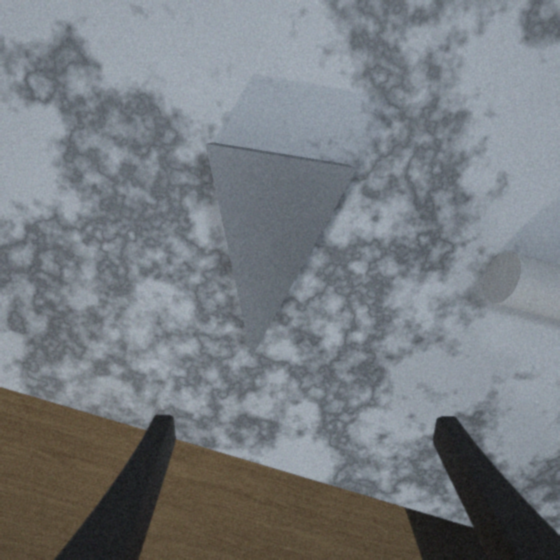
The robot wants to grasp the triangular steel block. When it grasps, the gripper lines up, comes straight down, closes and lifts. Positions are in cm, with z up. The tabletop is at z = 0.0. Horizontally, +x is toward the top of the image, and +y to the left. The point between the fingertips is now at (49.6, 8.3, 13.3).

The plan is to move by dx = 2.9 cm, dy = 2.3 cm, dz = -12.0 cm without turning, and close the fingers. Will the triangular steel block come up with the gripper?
Yes.
